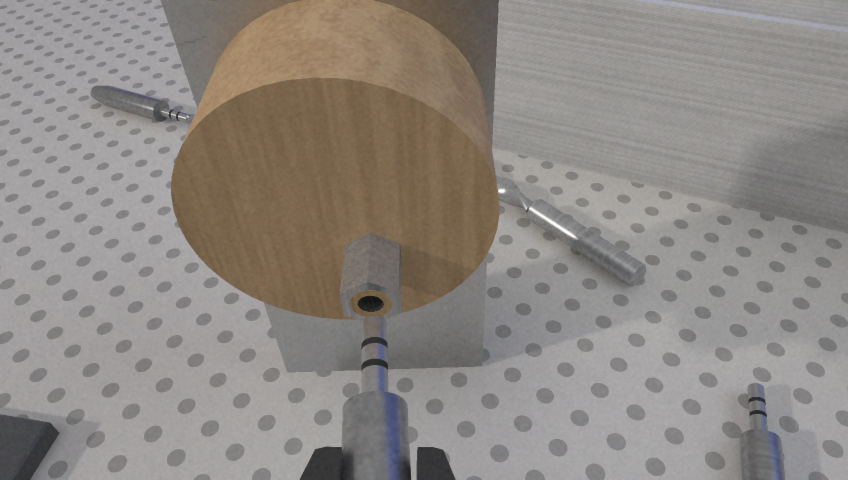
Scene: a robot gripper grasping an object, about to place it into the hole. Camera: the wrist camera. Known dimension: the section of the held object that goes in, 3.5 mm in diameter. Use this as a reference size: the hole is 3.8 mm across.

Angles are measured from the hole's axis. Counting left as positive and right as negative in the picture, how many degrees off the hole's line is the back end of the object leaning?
-3.0°
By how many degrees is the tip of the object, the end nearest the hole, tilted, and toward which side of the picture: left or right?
3.0° to the left
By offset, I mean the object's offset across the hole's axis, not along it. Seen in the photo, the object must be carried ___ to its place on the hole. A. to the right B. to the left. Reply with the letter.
B
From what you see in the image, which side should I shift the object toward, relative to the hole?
The left
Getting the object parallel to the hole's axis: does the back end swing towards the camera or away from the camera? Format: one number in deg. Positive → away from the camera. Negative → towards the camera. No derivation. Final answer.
0.4
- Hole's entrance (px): (370, 303)
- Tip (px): (374, 320)
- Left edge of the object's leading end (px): (365, 320)
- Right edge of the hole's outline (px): (383, 304)
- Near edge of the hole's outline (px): (371, 295)
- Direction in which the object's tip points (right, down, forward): [-0.06, -0.71, 0.71]
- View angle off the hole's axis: 50.9°
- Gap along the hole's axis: 0.30 cm
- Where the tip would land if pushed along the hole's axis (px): (375, 303)
